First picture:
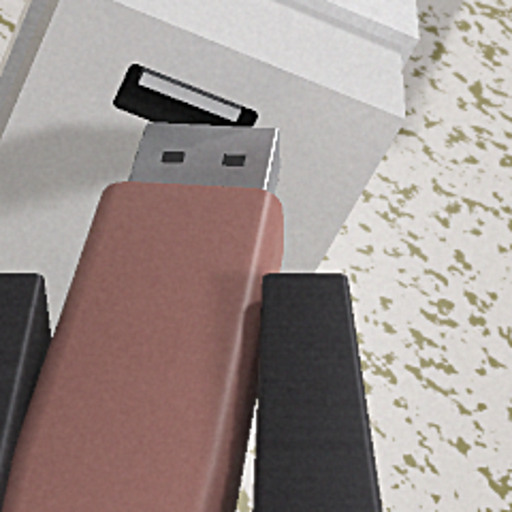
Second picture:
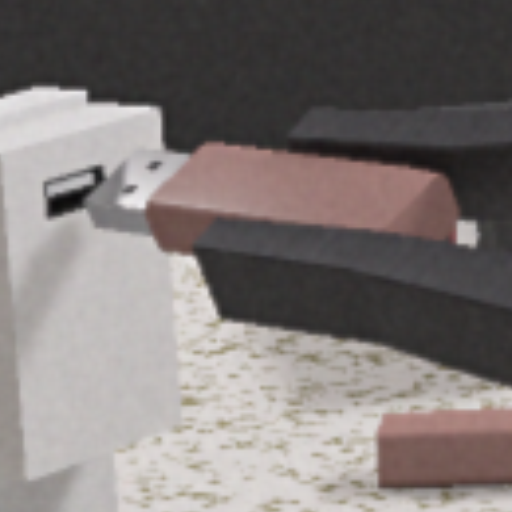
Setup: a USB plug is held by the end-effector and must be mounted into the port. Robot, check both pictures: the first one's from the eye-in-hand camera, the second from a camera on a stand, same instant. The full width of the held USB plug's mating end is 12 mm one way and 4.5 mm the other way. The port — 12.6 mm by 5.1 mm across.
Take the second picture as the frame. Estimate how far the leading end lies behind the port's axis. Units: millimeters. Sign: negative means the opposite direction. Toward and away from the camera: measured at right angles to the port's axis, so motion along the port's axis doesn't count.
2.8
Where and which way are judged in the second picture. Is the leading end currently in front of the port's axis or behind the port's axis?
behind
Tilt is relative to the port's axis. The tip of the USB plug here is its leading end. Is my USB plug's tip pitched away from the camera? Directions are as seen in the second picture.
Yes.
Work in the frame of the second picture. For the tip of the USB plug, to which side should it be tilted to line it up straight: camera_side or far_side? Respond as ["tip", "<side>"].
["tip", "camera_side"]
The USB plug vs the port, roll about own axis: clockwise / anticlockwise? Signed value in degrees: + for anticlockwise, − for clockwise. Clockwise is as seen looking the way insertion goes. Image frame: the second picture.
25
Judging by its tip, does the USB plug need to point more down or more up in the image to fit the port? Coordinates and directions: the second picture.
down
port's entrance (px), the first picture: (185, 109)
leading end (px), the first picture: (213, 145)
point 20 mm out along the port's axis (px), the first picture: (170, 240)
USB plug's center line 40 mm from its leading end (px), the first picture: (134, 448)
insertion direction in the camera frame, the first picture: [0.00, -0.62, 0.78]
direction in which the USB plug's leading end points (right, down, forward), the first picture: [0.09, -0.61, 0.79]
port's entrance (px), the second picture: (75, 191)
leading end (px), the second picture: (115, 187)
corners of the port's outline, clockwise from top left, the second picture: (43, 181), (104, 163), (107, 202), (46, 220)
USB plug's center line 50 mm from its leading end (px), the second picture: (412, 228)
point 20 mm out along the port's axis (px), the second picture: (198, 200)
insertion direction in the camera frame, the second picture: [-0.79, -0.12, 0.60]
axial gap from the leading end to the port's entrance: 4.3 mm
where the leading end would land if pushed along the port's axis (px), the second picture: (89, 185)
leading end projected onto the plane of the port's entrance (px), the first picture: (216, 119)
